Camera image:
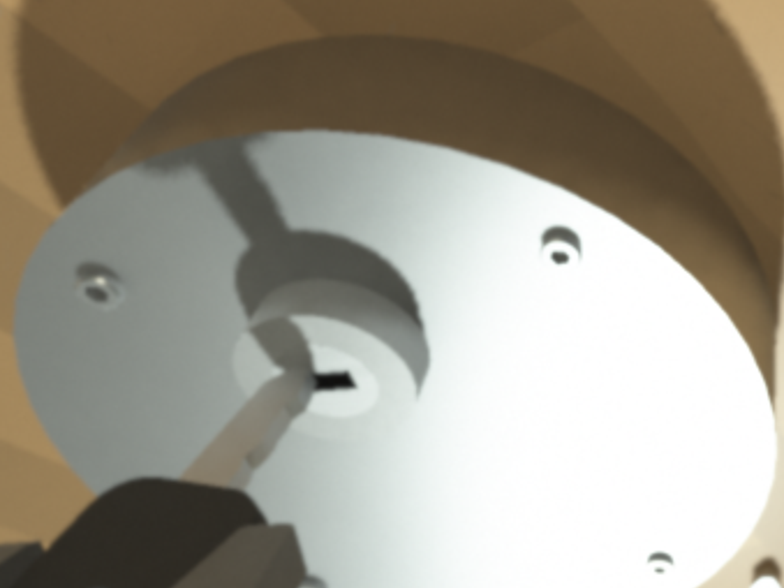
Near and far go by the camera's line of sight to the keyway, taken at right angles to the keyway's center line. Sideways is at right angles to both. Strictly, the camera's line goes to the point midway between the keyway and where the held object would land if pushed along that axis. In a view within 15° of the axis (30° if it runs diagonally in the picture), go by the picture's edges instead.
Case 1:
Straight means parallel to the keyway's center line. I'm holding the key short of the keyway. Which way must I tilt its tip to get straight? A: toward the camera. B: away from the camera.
B
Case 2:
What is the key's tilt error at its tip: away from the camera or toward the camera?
The tip is off by 9.7° toward the camera.
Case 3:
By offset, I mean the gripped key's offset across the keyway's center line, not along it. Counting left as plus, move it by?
-2.4 mm
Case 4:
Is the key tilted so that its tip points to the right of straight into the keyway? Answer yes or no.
yes
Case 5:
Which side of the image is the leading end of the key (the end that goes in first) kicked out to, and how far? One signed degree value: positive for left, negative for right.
-12.0°
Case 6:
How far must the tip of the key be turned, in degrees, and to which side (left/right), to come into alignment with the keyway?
12.0 degrees, left
